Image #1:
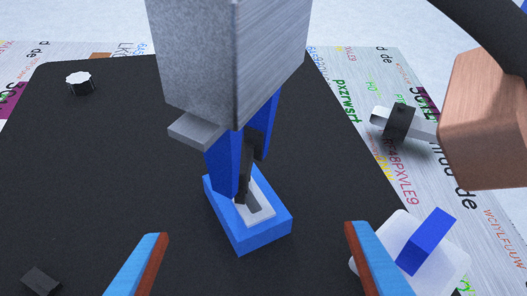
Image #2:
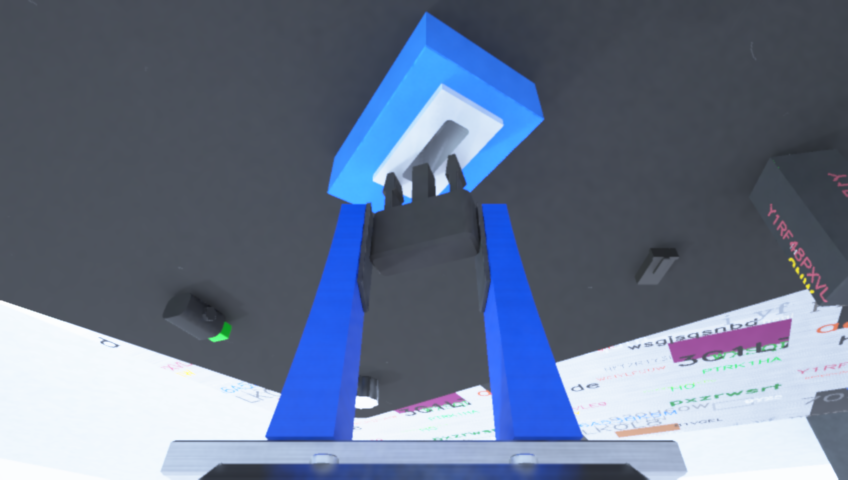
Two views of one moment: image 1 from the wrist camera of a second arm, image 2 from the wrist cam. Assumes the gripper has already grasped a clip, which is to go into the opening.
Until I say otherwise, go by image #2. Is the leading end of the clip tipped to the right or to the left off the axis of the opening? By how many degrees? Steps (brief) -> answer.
Leading end at (424, 172)
30 mm back along its center line: (424, 240)
If it were straight, that would be at (423, 242)
The difference has a component of 0.8 px to the right
At about 3.48 px/mm, that's 0.8 / 3.48 = 0.2 mm
Its tail end leans asin(0.2 / 30) = 0° that way
Answer: 0°
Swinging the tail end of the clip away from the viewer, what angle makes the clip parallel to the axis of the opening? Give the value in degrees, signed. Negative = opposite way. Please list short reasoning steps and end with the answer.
If it were straight, the clip would be seen about 42° from end-on
It's seen about 41° from end-on
Its tail end leans 42 - 41 = 1° toward the viewer, so its leading end points away from the viewer
Answer: 1
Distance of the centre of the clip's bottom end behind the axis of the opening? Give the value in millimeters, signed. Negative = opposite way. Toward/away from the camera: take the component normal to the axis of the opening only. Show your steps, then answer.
Image #2: leading end at (424, 172), opening at (434, 154)
Image #1: leading end at (242, 190), opening at (248, 197)
Let g be the gap along the axis, d the offset away from image #2's camera, and s the offset to the right in image #2
s ≈ -3.2 mm
In image #2 it looks 5.5 mm out along the axis: 0.64 g + 0.77 d + 0.01 s = 5.5
In image #1 it looks -4.3 mm across the axis (right is positive): -0.86 d - 0.51 s = -4.3
Solving: g = 0.3 mm, d = 6.9 mm
Answer: 6.9
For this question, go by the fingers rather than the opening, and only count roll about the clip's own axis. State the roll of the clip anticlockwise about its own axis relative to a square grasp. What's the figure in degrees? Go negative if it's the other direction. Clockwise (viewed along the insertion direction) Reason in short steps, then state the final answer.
Across its leading end, its midline runs from (390, 181) to (458, 162)
Square in the fingers, that would run from (387, 172) to (460, 172)
So it's rolled about 21° anticlockwise
Answer: 21
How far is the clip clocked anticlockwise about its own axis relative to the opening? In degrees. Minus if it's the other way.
-37
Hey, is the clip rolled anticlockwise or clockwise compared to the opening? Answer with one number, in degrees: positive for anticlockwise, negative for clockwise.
-37
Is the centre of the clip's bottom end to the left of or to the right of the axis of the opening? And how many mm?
left, 3.2 mm
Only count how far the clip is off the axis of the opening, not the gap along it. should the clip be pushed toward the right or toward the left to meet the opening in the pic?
toward the right
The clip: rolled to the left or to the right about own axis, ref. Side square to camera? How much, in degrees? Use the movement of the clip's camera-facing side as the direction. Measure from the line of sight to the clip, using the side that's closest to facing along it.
left, 21°
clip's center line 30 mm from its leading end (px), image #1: (242, 163)
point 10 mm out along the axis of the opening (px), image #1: (248, 189)
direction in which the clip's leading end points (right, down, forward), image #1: [-0.04, 0.70, 0.71]
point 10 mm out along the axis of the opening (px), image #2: (434, 176)
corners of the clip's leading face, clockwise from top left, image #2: (386, 173), (455, 153), (462, 170), (395, 189)
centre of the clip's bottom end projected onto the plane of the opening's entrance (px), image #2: (424, 171)
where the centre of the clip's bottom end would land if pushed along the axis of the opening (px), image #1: (242, 191)
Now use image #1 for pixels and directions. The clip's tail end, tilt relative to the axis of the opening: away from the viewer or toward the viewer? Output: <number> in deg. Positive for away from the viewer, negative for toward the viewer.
-1
